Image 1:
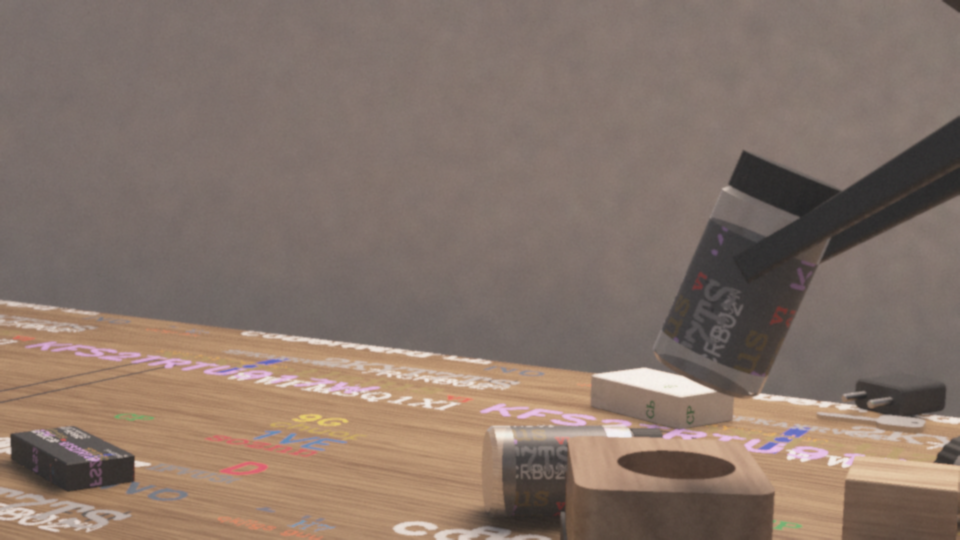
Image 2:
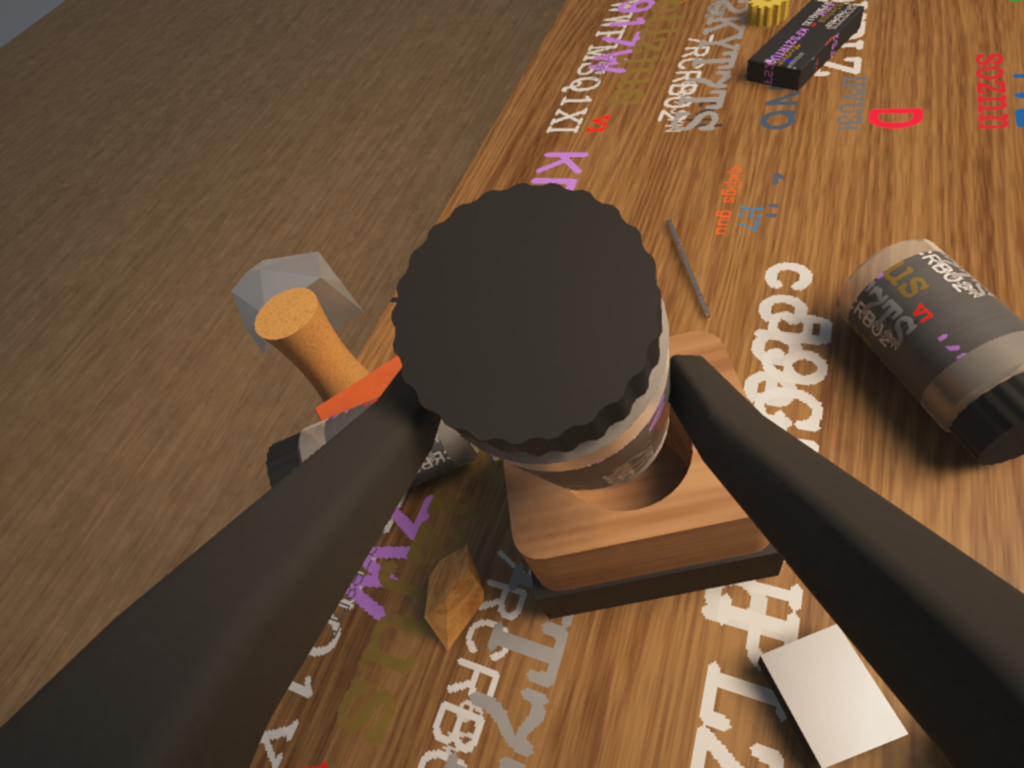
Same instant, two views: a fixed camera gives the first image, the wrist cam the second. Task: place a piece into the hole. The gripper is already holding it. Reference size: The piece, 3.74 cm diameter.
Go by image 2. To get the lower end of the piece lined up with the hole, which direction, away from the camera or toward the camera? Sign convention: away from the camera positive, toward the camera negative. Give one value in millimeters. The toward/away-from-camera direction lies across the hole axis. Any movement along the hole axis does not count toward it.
7.0

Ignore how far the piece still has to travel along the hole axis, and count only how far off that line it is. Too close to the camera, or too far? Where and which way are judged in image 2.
Too close.

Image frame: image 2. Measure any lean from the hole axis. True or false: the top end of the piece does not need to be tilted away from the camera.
False

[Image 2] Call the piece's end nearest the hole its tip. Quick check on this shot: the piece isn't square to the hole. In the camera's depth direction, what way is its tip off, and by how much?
Away from the camera, 20°

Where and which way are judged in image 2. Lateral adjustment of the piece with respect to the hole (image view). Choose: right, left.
Right
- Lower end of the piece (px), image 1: (703, 376)
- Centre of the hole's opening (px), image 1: (676, 464)
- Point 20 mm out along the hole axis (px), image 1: (678, 405)
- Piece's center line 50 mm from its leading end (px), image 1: (766, 235)
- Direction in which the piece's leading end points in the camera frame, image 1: [-0.37, 0.91, 0.18]
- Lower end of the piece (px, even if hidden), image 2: (589, 414)
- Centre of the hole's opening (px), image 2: (621, 446)
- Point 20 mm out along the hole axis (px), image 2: (614, 410)
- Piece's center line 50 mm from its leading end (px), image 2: (551, 355)
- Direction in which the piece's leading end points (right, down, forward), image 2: [0.25, 0.24, 0.94]
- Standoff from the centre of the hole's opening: 31.3 mm
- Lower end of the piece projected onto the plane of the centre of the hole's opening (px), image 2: (604, 472)
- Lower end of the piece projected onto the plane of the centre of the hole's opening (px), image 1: (699, 469)

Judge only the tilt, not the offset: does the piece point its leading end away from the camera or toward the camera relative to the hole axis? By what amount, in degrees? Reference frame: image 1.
Away, 1 degree

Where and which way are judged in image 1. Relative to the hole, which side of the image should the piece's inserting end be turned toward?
Right
